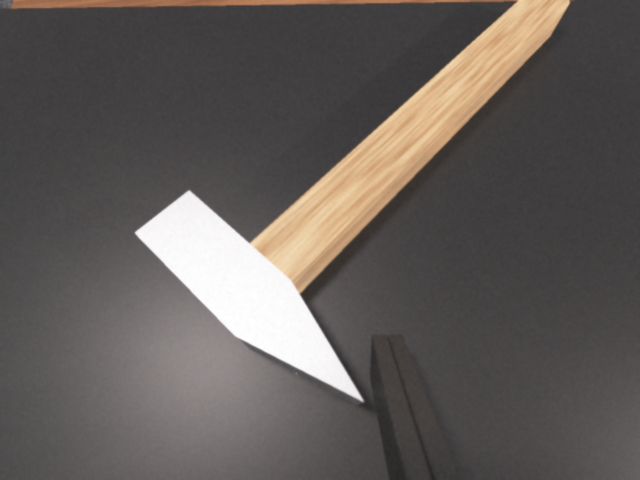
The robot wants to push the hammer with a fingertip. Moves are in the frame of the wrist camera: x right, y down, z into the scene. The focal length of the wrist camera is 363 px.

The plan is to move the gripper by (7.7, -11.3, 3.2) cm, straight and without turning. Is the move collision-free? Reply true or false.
true
